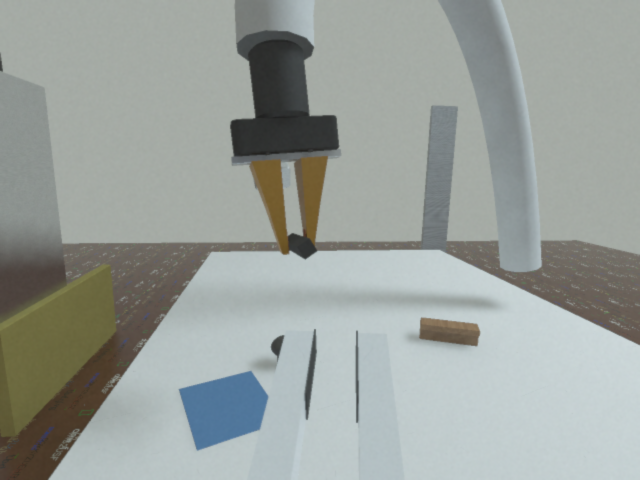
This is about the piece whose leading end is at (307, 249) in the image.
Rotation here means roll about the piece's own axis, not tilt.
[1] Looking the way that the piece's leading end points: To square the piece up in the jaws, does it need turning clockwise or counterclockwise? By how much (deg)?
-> Counterclockwise, 27°
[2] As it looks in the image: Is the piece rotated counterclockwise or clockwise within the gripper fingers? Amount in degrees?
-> Counterclockwise, 27°
